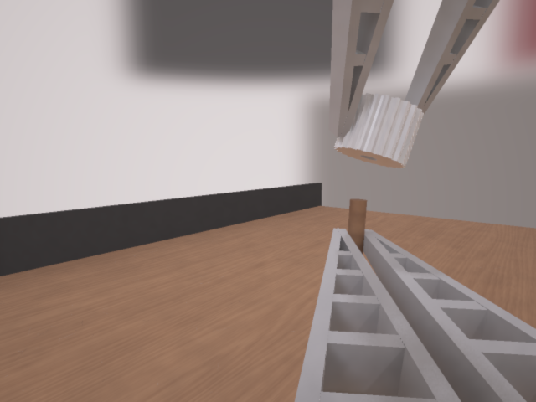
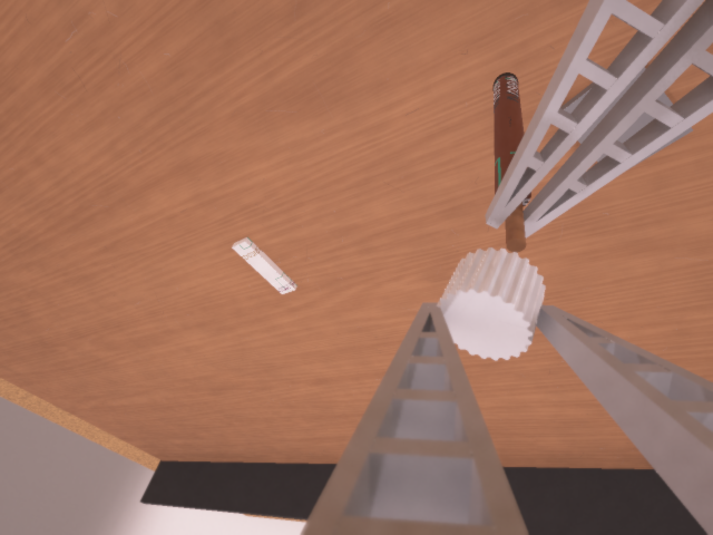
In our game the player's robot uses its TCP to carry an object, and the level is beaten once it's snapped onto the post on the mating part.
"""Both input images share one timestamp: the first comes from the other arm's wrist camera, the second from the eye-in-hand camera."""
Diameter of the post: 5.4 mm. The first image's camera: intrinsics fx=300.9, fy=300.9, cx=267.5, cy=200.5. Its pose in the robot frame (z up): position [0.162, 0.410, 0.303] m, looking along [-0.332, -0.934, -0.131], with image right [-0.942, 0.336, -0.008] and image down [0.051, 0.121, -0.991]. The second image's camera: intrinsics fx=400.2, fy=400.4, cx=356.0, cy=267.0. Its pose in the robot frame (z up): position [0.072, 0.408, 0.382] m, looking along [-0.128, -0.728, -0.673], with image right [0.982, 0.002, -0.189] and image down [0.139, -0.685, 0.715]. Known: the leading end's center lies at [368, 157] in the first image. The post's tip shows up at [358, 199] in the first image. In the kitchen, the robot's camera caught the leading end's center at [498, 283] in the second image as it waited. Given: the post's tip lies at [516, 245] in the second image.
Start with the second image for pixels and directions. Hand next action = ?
Swing the object's back end 13.8 deg to the right and 7.3 deg away from the viewer, pivoting on its leading end. Move the object 5.1 mm to the right and 1.0 mm toward the viewer. Then slide it straight on.
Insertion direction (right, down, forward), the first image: [-0.03, 0.99, 0.13]
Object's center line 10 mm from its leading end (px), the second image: [488, 307]
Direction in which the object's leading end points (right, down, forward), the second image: [0.47, -0.60, 0.65]
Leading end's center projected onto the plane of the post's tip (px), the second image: [497, 249]
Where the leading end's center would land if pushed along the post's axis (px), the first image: [365, 198]
